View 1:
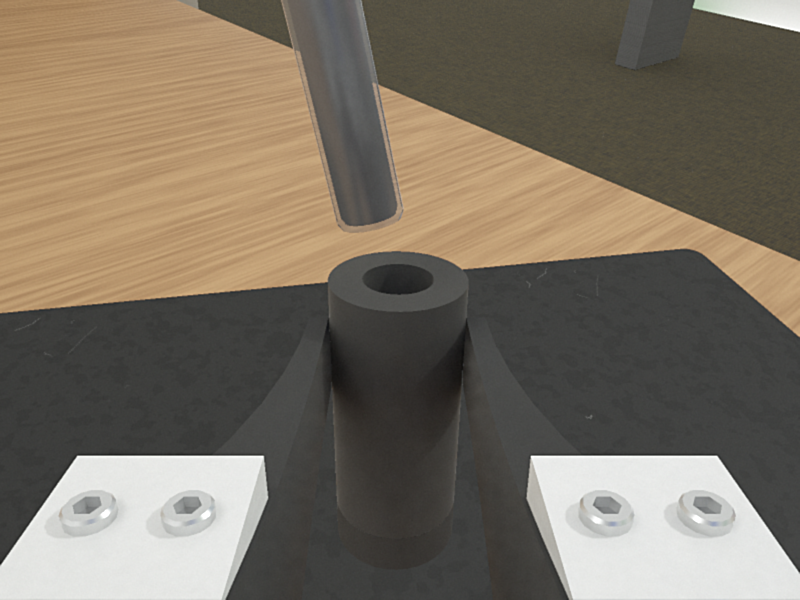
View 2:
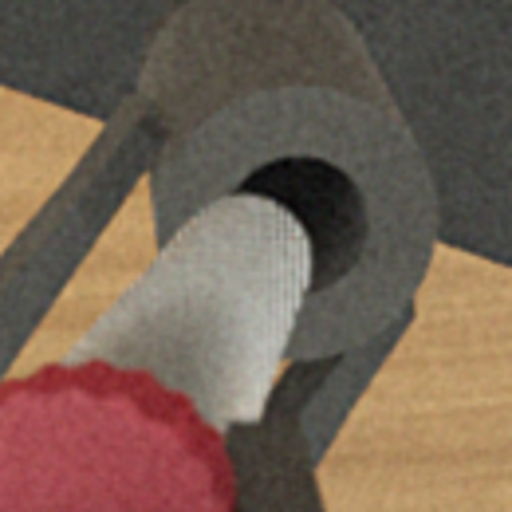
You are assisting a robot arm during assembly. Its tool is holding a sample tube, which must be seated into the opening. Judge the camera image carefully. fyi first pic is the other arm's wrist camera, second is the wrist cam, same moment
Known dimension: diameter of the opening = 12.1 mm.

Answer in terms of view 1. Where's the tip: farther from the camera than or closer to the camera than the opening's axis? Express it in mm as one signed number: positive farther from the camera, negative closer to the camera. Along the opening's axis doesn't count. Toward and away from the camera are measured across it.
-2.7
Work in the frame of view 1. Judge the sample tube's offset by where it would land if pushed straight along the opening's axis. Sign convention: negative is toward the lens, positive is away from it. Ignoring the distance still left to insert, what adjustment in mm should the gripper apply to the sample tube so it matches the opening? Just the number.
2.7
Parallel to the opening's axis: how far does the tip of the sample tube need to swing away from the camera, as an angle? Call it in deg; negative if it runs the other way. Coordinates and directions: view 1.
4
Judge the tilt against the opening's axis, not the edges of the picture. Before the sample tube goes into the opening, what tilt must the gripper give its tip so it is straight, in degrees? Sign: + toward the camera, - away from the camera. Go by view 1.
-4°
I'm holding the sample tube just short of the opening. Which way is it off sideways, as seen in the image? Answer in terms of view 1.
Left.
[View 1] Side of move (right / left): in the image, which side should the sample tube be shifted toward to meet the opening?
Right
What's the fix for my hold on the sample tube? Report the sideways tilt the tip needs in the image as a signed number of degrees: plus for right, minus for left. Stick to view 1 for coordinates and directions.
-12°
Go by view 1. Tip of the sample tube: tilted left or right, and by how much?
Right by 12°
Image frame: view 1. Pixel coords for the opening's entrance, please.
[398, 278]
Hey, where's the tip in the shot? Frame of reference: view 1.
[371, 222]
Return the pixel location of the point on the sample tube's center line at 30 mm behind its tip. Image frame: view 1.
[325, 17]
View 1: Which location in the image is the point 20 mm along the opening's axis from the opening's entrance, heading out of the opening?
[399, 161]
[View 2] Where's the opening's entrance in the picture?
[296, 226]
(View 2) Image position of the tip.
[243, 262]
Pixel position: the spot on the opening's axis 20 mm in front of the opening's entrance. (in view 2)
[318, 297]
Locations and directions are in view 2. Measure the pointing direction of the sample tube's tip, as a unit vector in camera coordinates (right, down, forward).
[0.10, -0.17, 0.98]
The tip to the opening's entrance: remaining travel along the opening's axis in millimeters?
11.1 mm
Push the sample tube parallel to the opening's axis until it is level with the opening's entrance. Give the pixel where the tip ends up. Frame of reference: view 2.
[235, 224]
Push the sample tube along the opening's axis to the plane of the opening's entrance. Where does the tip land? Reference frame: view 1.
[372, 285]
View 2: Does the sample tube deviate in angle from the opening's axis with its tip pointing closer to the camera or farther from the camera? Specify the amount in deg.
farther, 12 degrees
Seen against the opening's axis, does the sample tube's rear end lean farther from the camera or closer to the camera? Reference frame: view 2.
closer
